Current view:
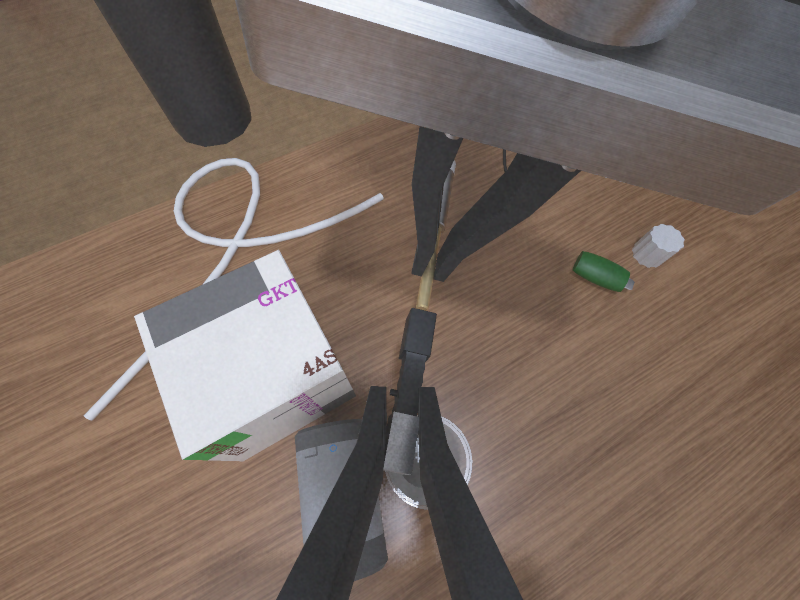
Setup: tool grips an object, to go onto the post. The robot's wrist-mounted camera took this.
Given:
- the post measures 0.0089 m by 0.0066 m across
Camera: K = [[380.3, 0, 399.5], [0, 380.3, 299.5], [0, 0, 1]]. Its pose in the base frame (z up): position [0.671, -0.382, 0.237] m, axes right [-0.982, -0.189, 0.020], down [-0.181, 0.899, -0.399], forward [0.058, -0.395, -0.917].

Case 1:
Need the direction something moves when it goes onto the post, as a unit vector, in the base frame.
[0.01, -1.00, -0.04]

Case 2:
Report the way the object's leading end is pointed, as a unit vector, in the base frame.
[0.01, -1.00, -0.05]

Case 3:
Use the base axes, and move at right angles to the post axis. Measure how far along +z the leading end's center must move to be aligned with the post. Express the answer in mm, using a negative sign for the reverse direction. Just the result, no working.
-36

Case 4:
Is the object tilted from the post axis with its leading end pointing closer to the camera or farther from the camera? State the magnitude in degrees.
0 degrees

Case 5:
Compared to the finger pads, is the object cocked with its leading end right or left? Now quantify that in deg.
right, 10 degrees

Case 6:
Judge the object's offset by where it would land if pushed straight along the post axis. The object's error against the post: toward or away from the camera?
Toward

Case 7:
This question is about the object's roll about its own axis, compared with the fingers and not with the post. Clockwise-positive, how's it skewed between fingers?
+10°
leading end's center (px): [421, 316]
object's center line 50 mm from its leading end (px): [400, 435]
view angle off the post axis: 65 degrees
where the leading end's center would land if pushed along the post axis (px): [427, 276]
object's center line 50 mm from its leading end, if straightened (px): [400, 435]
